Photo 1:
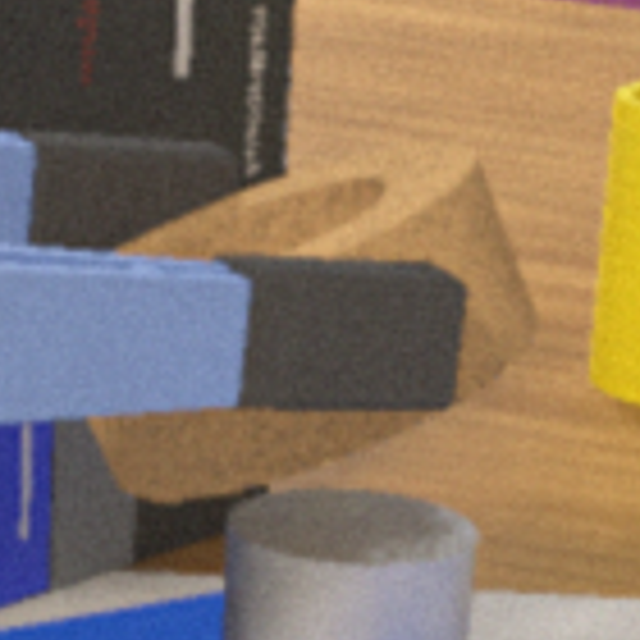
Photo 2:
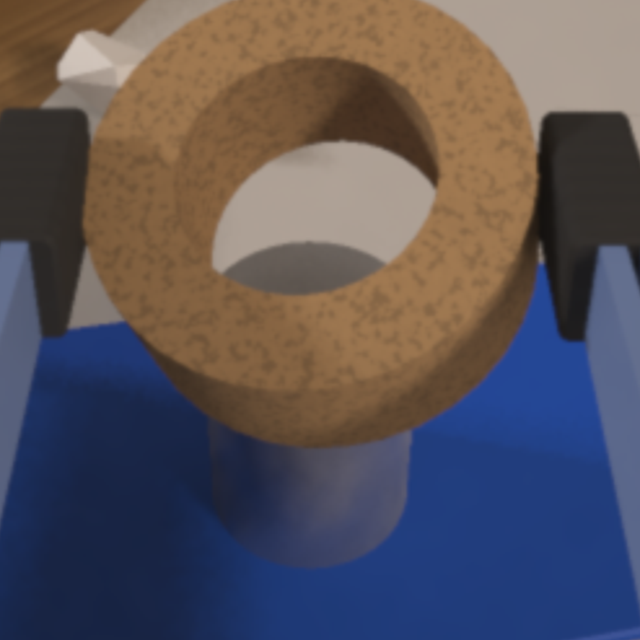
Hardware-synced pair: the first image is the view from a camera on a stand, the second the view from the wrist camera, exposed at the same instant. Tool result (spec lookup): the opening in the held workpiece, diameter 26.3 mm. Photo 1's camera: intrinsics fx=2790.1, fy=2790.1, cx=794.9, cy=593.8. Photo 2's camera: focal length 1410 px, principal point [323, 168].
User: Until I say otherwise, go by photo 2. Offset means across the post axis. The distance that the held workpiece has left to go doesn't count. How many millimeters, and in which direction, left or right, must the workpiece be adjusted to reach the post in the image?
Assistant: 2.2 mm, left

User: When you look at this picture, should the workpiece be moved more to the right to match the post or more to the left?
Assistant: left

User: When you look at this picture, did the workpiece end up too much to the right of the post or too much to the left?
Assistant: right

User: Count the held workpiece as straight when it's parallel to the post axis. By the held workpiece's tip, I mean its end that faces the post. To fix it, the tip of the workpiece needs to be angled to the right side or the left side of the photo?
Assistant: It needs to be angled to the left side.

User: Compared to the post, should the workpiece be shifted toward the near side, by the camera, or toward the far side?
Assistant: Toward the far side, 4.5 mm.

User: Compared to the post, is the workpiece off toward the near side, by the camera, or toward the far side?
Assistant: Toward the near side, 4.5 mm.

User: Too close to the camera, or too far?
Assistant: Too close.

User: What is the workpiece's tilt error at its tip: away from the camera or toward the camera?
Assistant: The tip is off by 23° away from the camera.
